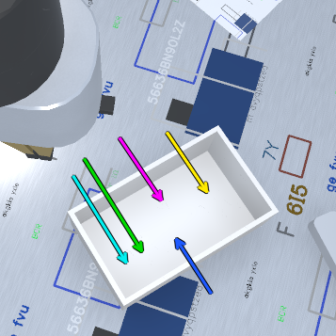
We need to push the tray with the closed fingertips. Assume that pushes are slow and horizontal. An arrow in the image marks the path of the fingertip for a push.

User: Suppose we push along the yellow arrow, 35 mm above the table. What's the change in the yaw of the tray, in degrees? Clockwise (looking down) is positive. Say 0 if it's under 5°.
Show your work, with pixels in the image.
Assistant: The push goes from [167, 133] to [206, 191].
In the image, it goes mostly down.
The center of mass is at [169, 220]. Projected to the push's height, it's at [171, 215].
The push's line passes right of the center of mass.
Pushing down, right of the center of mass, turns it clockwise.
Answer: 29
